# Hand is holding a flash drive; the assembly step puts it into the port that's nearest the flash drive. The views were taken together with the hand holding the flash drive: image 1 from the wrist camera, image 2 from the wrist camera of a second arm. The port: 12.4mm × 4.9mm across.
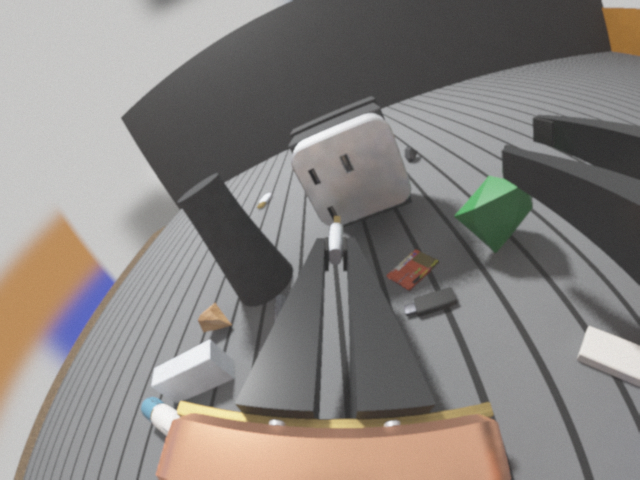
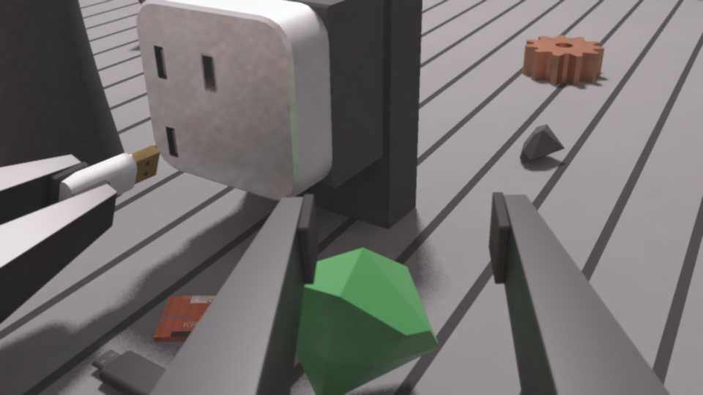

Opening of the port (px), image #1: [332, 213]
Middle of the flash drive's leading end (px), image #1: [337, 223]
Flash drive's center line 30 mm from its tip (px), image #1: [335, 248]
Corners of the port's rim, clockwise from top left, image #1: [326, 207], [332, 205], [339, 219], [333, 221]
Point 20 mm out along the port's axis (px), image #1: [332, 227]
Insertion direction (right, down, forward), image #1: [0.05, -0.57, 0.82]
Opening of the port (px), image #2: [171, 142]
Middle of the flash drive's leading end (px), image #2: [154, 160]
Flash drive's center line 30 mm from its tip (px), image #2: [87, 188]
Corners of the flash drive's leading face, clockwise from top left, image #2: [152, 144], [160, 151], [156, 175], [148, 168]
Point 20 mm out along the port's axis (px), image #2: [132, 160]
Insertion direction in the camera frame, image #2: [0.55, -0.40, 0.73]
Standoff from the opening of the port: 11.7 mm
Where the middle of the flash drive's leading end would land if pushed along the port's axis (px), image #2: [177, 149]
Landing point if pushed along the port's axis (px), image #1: [337, 215]
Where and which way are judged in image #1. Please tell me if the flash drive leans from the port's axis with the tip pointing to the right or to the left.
Right
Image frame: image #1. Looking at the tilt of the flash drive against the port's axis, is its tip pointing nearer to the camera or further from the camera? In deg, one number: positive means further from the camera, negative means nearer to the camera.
0
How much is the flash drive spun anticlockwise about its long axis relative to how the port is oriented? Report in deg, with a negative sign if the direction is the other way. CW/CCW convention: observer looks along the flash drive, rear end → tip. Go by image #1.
-23
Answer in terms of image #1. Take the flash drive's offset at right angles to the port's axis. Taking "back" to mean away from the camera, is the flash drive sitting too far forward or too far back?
too far back
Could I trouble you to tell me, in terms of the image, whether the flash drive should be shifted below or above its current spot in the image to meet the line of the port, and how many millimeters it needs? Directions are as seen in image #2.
Above, 3.4 mm
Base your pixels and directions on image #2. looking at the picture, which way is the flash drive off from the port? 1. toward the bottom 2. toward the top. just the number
1
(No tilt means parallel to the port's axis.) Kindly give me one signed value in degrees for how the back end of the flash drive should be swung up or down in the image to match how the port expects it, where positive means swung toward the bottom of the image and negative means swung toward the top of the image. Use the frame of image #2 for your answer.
+2°
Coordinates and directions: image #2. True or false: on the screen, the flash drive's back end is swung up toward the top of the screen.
True
